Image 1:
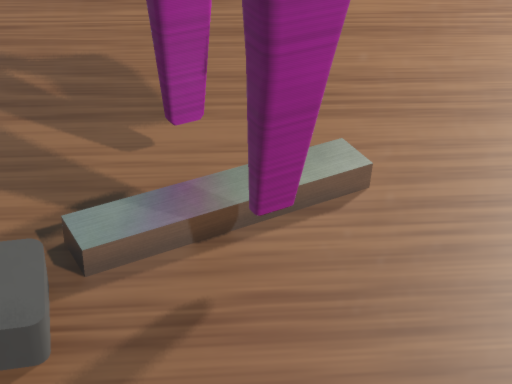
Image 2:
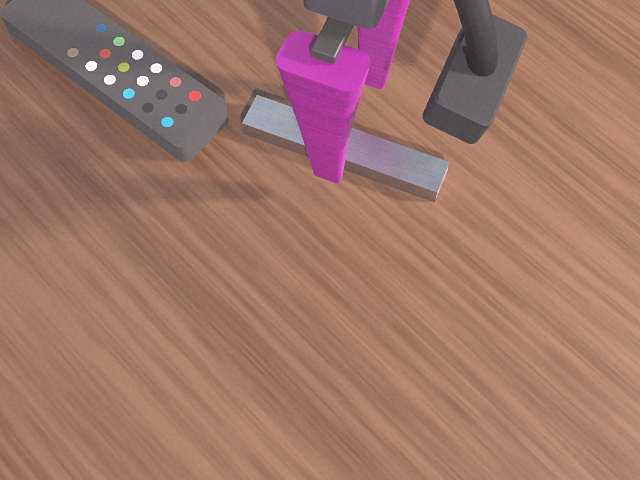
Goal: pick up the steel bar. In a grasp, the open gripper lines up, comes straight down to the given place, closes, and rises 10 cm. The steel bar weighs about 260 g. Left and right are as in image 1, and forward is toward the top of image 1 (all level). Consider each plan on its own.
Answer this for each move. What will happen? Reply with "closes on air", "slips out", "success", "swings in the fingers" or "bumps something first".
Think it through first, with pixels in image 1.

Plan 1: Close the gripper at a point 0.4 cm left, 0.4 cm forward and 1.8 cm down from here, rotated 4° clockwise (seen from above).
Open fingertips: (185, 151) and (248, 237)
Their height above the table: 0.3 cm
Way in: clear.
The fingers overlap it by 0.9 cm from their tips.
Width at the pads: 2.1 cm
Once gripped, the pads press on it head-on.
Weight: about 260 g
Center of mass: (226, 200), 0.1 cm horizontally from the middle of where it's gripped
The pads can hold that.
Answer: success

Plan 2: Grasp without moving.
Open fingertips: (188, 122) and (266, 204)
Their height above the table: 2.1 cm
Way in: clear.
Between the pads: nothing. They close 0.9 cm short of it.
Answer: closes on air

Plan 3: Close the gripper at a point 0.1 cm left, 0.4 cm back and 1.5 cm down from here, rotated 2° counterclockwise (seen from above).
Open fingertips: (184, 159) and (265, 244)
Their height above the table: 0.6 cm
Way in: clear.
The fingers overlap it by 0.6 cm from their tips.
Width at the pads: 2.1 cm
Once gripped, the pads press on it head-on.
Weight: about 260 g
Center of mass: (226, 200), 0.1 cm horizontally from the middle of where it's gripped
The pads can hold that.
Answer: success

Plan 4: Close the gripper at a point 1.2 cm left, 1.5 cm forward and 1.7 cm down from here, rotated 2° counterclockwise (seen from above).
Open fingertips: (160, 138) and (234, 215)
Their height above the table: 0.4 cm
Way in: a finger hits the steel bar at (246, 195).
Answer: bumps something first

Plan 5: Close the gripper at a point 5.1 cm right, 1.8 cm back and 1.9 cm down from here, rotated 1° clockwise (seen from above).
Open fingertips: (311, 190) and (407, 284)
Their height above the table: 0.2 cm
Way in: a finger hits the steel bar at (302, 173).
Answer: bumps something first

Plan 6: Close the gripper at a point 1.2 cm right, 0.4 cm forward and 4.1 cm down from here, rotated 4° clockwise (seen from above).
Open fingertips: (221, 197) and (286, 286)
Their height above the table: -2.0 cm
Way in: a finger hits the table at (281, 258).
Answer: bumps something first
